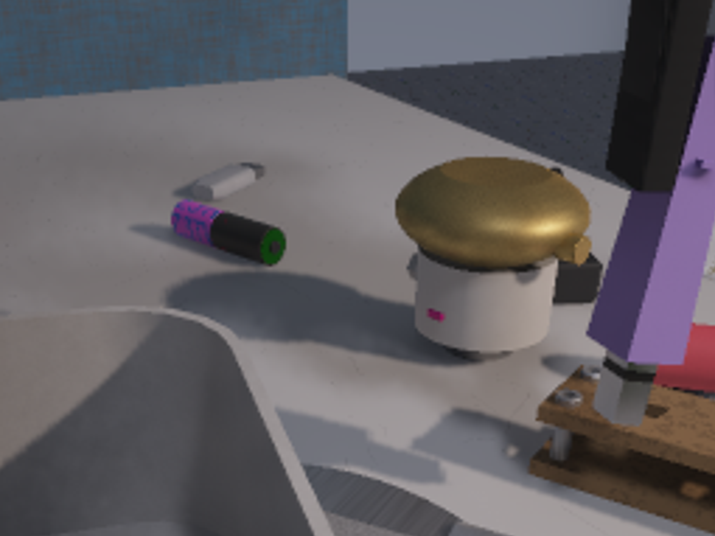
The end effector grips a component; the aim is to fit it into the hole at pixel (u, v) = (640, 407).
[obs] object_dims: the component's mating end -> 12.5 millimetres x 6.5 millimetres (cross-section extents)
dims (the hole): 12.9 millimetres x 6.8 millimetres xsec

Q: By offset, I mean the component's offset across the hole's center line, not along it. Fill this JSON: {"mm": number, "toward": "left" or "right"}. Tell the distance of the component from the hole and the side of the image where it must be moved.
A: {"mm": 5.5, "toward": "right"}

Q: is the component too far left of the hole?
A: yes

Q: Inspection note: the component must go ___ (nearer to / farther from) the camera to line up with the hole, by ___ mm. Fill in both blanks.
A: Farther from, 17.6 mm

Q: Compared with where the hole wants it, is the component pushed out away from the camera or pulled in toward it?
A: Pulled in

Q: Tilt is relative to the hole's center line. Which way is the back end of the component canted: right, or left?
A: It's canted right.

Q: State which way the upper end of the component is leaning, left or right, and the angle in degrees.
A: Right, 3 degrees

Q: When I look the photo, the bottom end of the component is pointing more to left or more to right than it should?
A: left

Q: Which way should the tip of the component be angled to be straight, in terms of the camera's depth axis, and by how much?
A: Away from the camera, 10°
